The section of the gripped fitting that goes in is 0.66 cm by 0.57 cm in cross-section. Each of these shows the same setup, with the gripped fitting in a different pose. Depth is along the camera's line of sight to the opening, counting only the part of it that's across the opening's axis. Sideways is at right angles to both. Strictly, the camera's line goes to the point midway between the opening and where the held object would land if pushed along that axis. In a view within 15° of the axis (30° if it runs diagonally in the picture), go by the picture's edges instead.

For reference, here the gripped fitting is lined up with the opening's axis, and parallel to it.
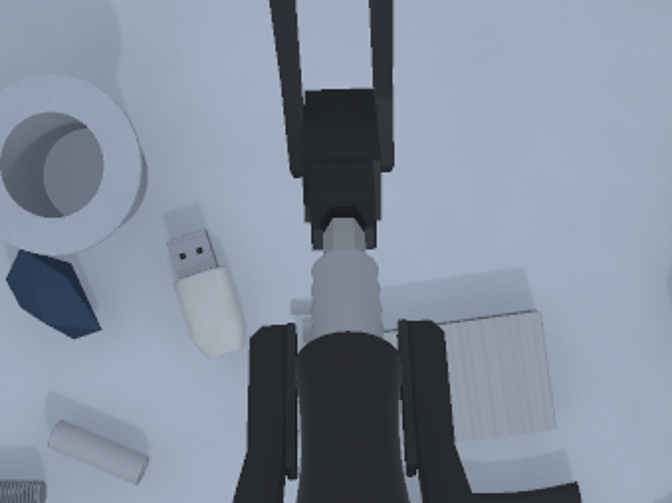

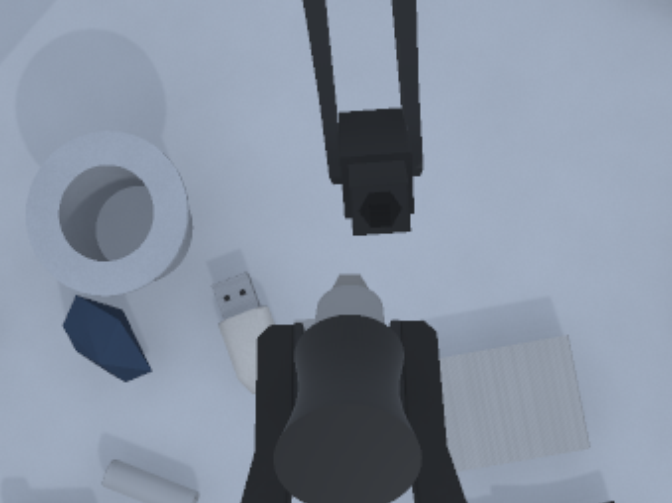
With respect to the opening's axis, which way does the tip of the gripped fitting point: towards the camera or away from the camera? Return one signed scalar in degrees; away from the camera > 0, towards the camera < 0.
+12

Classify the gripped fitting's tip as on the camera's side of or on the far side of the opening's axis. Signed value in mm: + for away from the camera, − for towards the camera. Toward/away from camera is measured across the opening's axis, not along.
+5.5

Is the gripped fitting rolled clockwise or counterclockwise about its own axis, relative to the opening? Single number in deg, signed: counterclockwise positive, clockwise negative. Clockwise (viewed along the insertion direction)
-3

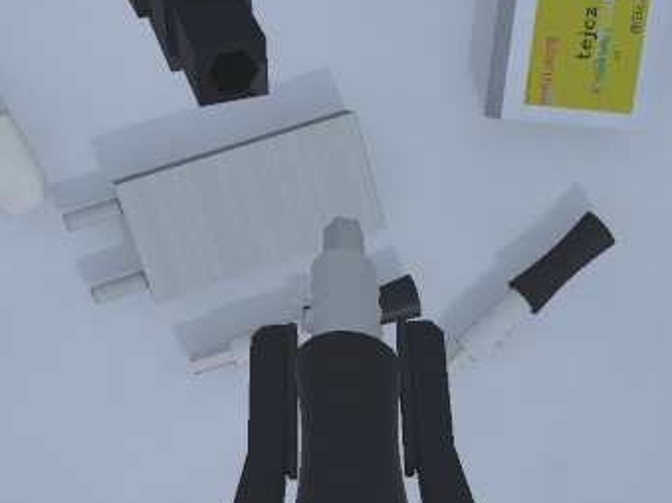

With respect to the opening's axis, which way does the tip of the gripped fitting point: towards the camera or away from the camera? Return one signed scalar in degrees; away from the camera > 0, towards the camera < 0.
+19

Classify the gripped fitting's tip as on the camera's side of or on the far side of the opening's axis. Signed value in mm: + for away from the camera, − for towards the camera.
+28.4

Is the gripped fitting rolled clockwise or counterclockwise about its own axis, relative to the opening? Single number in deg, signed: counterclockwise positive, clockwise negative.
-15

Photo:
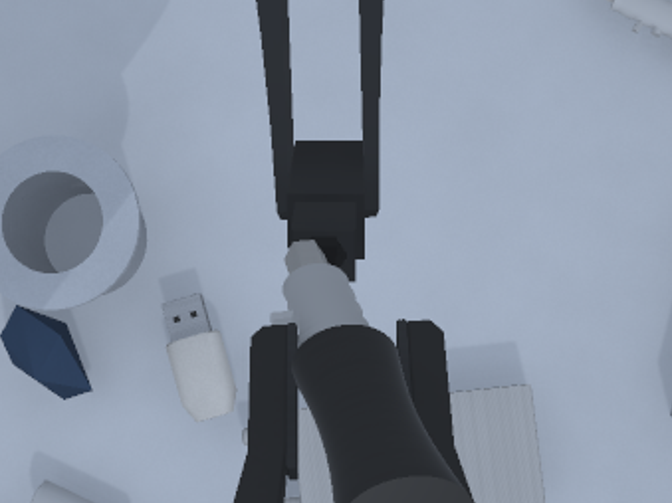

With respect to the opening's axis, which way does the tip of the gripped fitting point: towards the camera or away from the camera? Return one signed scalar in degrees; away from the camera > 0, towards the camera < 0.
+1

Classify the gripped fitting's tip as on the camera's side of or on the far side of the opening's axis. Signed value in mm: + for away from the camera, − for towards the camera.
-1.0

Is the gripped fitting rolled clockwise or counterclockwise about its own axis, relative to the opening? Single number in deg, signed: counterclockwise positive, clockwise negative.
+1

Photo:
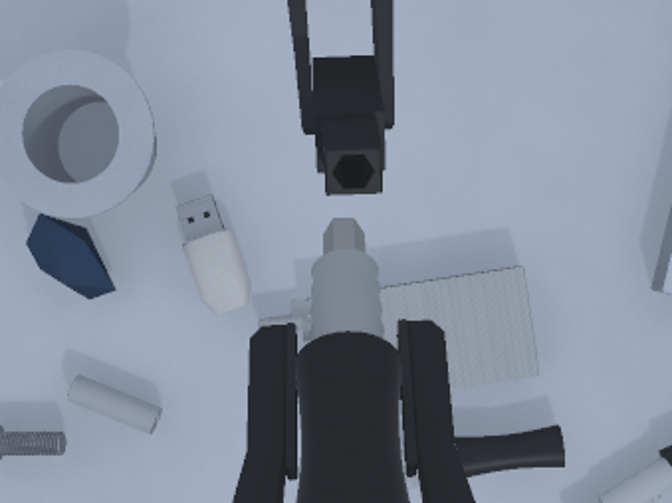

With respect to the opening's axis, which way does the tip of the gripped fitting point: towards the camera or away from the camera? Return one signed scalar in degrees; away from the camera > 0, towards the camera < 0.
+1

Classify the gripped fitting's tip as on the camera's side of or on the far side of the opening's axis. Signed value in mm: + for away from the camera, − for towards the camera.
-2.8

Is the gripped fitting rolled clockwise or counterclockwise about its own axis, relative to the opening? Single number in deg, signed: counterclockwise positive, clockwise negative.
0

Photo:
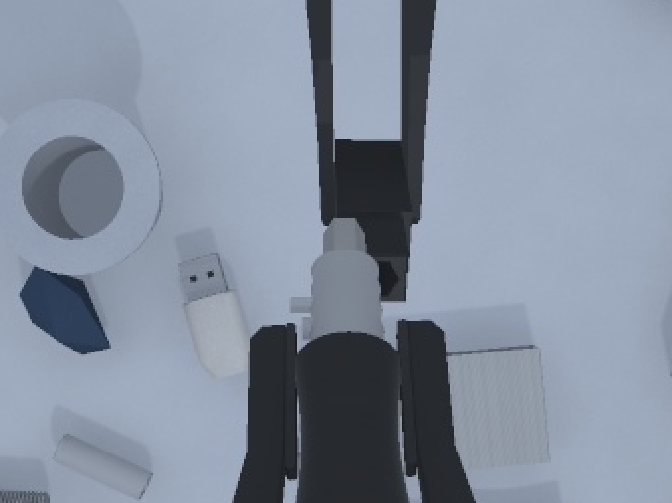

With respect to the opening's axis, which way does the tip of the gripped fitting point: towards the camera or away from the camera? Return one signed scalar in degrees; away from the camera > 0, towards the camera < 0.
0

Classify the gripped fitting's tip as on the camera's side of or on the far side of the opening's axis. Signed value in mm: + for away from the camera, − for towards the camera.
-11.8

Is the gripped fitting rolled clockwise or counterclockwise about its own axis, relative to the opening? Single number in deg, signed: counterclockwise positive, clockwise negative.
0

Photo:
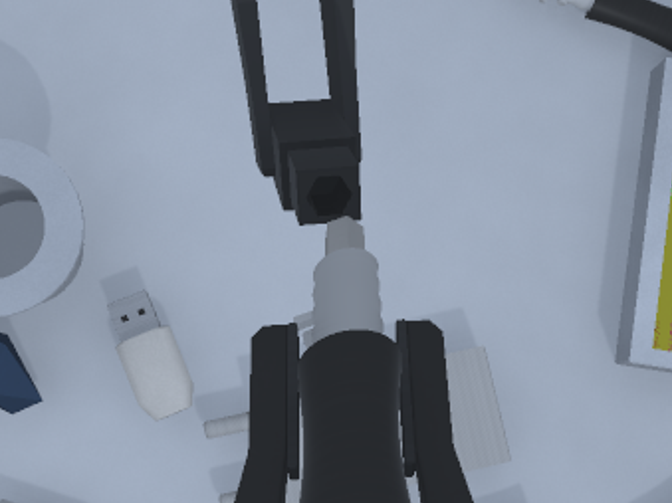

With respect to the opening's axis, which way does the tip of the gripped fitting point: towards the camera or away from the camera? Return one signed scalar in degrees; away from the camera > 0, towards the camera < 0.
-5

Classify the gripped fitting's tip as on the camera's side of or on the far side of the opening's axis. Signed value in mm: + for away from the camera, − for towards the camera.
+3.6

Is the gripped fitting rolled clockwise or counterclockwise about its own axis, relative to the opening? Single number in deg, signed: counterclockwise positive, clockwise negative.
+21

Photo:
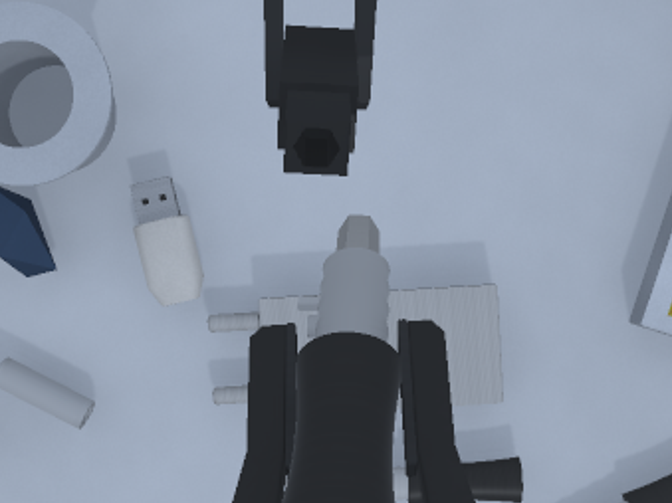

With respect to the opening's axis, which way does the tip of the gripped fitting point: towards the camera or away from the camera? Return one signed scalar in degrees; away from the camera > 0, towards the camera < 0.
-1

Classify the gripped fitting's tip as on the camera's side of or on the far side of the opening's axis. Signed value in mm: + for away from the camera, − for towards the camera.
+9.8

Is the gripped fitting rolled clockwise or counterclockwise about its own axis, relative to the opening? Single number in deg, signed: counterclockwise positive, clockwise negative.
+3
